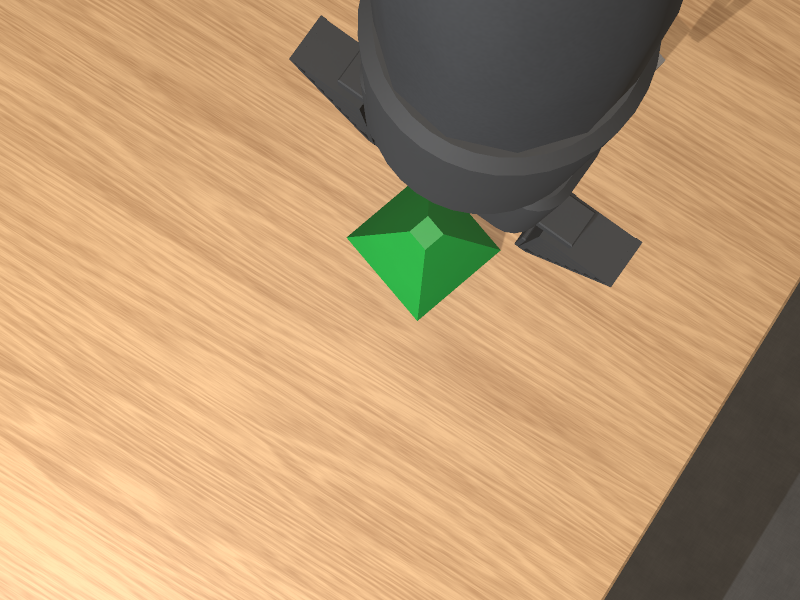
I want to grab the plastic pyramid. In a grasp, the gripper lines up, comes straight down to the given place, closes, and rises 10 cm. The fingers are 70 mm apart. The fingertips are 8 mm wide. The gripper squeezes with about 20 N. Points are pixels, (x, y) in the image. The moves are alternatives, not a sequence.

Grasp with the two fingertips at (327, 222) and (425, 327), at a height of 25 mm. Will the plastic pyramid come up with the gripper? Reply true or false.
false

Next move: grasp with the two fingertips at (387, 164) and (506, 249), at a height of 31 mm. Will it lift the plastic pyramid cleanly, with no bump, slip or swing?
No.
